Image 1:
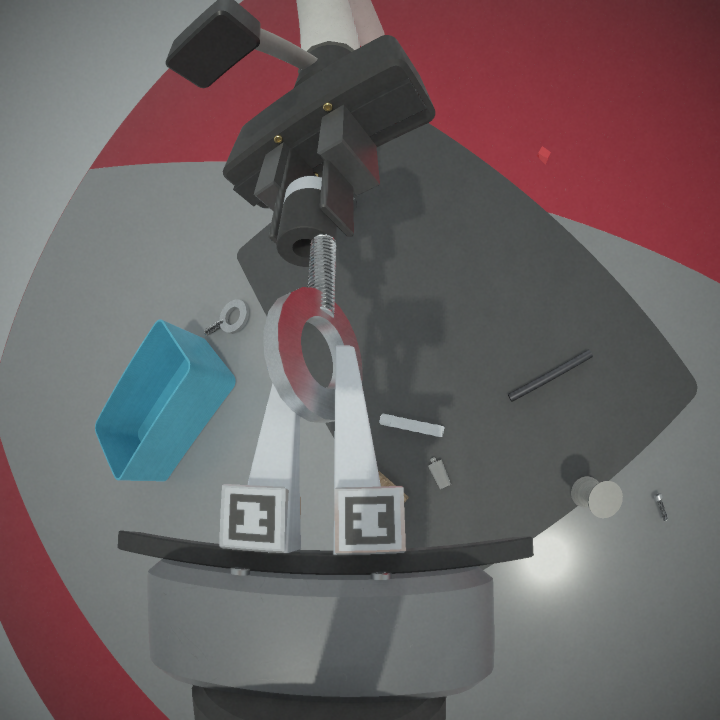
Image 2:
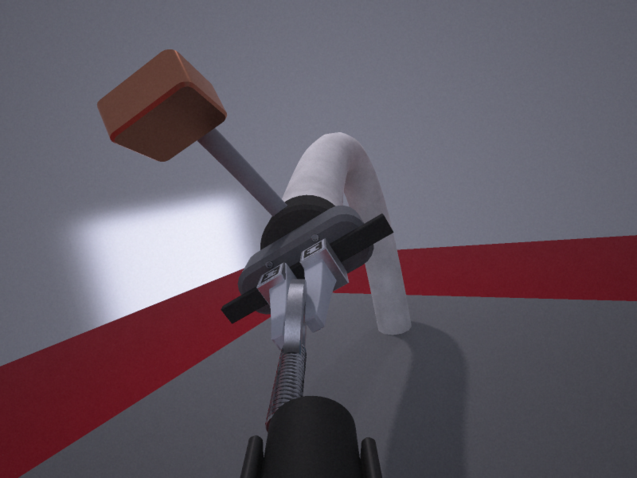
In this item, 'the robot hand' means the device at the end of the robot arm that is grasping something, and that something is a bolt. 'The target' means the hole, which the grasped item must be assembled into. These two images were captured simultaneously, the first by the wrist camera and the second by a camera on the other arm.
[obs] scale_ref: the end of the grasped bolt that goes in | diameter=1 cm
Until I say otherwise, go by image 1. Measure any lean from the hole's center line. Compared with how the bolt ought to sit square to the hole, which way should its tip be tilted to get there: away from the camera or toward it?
Away from the camera
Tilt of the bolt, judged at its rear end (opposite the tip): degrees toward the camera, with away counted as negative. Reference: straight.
-2°
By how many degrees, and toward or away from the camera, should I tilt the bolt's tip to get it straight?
2 degrees, away from the camera.
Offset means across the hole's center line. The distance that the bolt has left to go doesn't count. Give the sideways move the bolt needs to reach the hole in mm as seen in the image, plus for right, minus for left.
-6.7 mm
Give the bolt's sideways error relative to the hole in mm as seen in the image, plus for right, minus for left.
+6.7 mm
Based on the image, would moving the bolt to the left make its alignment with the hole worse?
No
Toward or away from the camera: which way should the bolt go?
Away from the camera
